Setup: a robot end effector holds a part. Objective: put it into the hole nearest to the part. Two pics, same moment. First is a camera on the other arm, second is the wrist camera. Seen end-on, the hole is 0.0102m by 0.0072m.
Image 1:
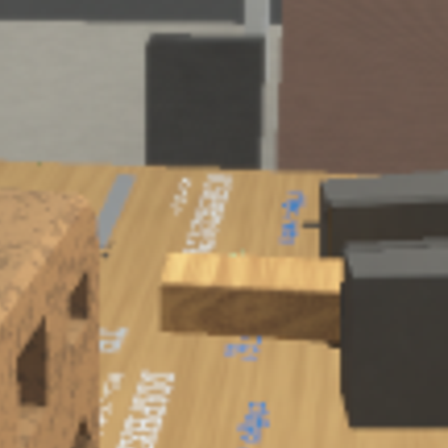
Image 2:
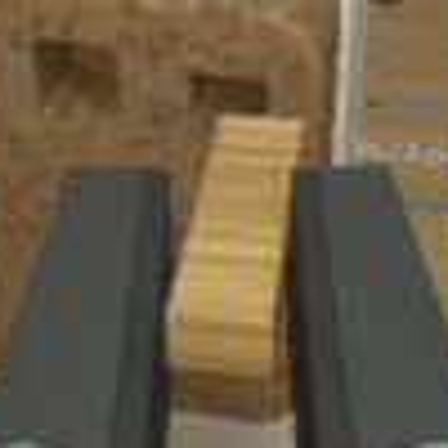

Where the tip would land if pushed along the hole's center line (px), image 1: (90, 285)
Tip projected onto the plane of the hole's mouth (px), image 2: (275, 101)
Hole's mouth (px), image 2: (228, 100)
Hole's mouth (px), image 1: (78, 309)
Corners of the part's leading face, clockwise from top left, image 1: (170, 249), (169, 300), (160, 334), (160, 281)
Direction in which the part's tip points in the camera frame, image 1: [-0.96, -0.06, 0.26]
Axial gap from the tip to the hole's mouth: 9.4 mm
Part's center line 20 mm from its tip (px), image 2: (238, 249)
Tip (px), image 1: (165, 291)
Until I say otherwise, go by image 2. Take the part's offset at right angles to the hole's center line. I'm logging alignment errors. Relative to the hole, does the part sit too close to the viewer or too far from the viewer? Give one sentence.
It sits too close to the viewer.
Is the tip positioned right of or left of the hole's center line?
Right
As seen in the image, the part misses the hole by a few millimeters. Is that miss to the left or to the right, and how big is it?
To the right, 5.5 mm
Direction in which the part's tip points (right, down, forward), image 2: [0.14, -0.43, 0.89]
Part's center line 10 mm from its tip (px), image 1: (248, 296)
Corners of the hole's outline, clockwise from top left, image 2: (189, 71), (268, 80), (267, 129), (190, 119)
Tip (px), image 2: (260, 141)
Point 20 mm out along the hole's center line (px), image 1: (244, 325)
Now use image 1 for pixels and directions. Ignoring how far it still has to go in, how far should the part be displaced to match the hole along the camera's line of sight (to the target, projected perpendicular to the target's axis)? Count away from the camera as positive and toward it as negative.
-5.2 mm
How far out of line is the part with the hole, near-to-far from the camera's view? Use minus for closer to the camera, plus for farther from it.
+5.2 mm
